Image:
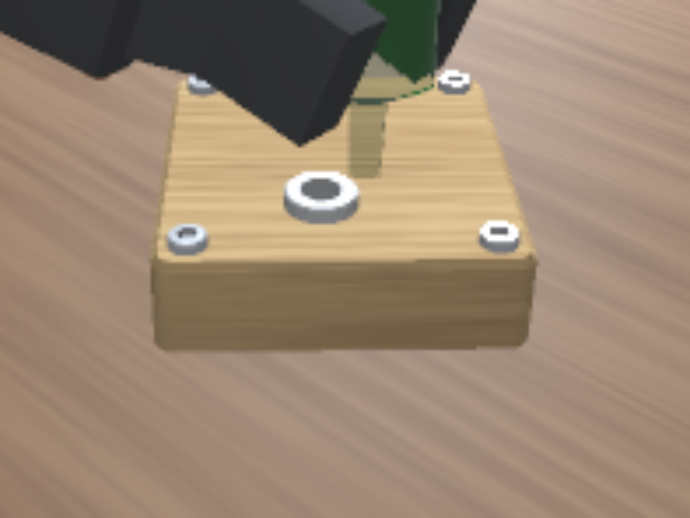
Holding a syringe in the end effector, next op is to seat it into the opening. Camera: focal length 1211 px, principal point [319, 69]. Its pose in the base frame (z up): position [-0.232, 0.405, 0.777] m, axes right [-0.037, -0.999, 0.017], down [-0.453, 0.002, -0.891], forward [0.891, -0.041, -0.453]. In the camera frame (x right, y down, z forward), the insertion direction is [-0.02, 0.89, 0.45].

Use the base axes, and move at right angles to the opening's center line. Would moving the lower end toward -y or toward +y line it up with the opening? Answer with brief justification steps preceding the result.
Move to the right ≈ -6.6 mm, along [-0.07, -1.00, 0.00]
Move away from the viewer ≈ 4.4 mm, along [1.00, -0.07, 0.00]
y: -6.6 × -1.0 + 4.4 × -0.07 = 6.3 mm
Answer: +y
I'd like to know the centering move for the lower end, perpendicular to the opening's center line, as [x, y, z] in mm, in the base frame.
[4.8, 6.2, 0.0]
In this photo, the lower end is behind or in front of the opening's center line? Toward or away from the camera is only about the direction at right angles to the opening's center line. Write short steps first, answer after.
Lower end at [364, 173], opening at [321, 189]
Gap along the axis ≈ 5.8 mm
Pushed straight in, it lands at [363, 206]
Its miss has a component of 15.4 px toward the viewer
Scale that way ≈ 3.53 px/mm
Offset = 15.4 / 3.53 = 4.4 mm
Answer: in front
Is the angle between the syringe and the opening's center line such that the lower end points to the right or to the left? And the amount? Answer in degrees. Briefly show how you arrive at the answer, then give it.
Lower end at [364, 173]
20 mm back along its center line: [369, 44]
If it were straight, that would be at [369, 55]
The difference has a component of 0.9 px to the right
At about 6.9 px/mm, that's 0.9 / 6.9 = 0.1 mm
Its top leans asin(0.1 / 20) = 0° that way
Answer: 0 degrees
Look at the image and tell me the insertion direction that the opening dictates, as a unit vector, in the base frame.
[0.00, 0.00, -1.00]
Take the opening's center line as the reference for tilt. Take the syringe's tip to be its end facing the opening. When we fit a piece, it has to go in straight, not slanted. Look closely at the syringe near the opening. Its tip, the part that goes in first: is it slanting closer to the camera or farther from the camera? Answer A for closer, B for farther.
A
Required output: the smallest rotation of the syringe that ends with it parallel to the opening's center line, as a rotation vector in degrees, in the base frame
[-1, -13, 0]
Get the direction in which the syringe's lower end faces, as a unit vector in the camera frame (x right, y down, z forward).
[-0.03, 0.97, 0.25]
